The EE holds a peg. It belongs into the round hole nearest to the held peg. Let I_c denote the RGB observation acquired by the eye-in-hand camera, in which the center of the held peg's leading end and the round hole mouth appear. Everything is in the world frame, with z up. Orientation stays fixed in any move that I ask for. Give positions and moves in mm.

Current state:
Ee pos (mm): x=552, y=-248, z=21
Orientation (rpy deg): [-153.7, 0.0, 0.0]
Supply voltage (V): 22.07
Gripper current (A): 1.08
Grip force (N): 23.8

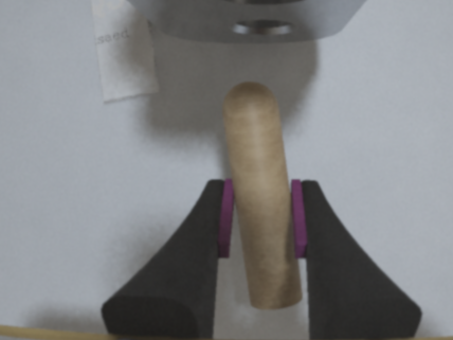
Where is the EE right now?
x=552, y=-248, z=21
